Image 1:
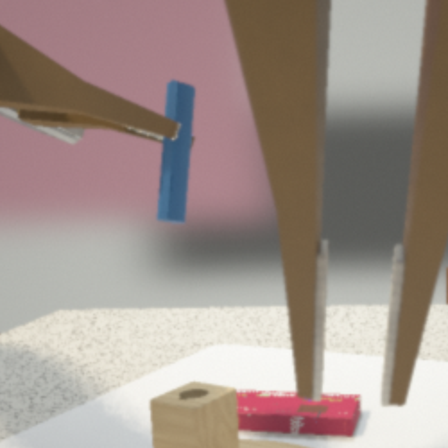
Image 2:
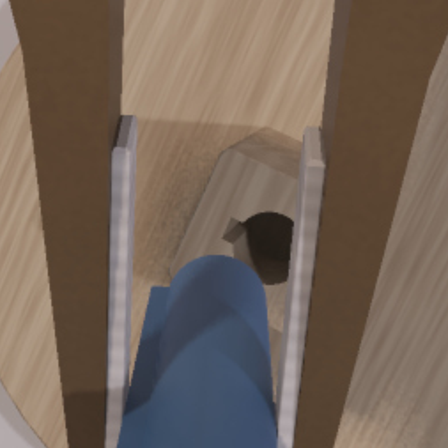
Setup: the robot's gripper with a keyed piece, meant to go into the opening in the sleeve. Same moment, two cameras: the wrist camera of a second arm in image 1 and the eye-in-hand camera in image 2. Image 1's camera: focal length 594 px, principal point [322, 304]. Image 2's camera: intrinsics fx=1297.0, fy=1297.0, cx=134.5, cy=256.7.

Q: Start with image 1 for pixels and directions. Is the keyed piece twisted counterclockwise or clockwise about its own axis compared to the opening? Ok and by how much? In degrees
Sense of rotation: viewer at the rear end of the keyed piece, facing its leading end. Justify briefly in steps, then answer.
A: Across its leading end, its midline runs from [157, 220] to [184, 222]
Matched to the opening, that would run from [160, 221] to [181, 221]
So it's rolled about 20° counterclockwise
Answer: counterclockwise, 20 degrees
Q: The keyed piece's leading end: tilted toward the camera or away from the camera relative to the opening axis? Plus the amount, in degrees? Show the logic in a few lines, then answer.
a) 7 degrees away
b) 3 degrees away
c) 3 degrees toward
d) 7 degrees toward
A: If it were straight, the keyed piece would be seen about 88° from end-on
It's seen about 95° from end-on
Its rear end leans 95 - 88 = 7° away from the camera, so its leading end points toward the camera
Answer: d
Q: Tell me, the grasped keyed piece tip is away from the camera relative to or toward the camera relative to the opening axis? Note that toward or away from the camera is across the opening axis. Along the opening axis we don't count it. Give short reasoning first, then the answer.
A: Image 1: leading end at [171, 221], opening at [193, 393]
Image 2: leading end at [216, 302], opening at [269, 248]
Let g be the gap along the axis, d the offset away from image 1's camera, and s the offset to the right in image 1
s ≈ -5.0 mm
In image 1 it looks 72.1 mm out along the axis: 0.95 g + 0.31 d = 72.1
In image 2 it looks 8.8 mm out along the axis: 0.21 g - 0.79 d + 0.58 s = 8.8
Solving: g = 74.3 mm, d = 4.9 mm
Answer: away
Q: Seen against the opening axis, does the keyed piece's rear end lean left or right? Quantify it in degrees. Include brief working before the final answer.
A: Leading end at [171, 221]
50 mm back along its center line: [180, 101]
If it were straight, that would be at [162, 96]
The difference has a component of 17.0 px right
At about 2.51 px/mm, that's 17.0 / 2.51 = 6.8 mm
Its rear end leans asin(6.8 / 50) = 8° that way, so its leading end points left
Answer: right, 8 degrees
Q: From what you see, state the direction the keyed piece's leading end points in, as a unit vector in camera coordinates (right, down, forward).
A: [-0.08, 1.00, 0.03]
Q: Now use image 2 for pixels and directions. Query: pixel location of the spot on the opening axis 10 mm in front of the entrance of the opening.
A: [261, 258]
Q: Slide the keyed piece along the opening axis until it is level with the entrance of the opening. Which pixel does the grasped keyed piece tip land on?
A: [289, 213]
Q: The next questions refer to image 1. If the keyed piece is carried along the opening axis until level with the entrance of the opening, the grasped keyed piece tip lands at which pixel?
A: [182, 391]
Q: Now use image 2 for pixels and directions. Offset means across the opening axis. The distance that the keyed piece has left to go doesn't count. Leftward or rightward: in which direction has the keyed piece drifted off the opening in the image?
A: Rightward
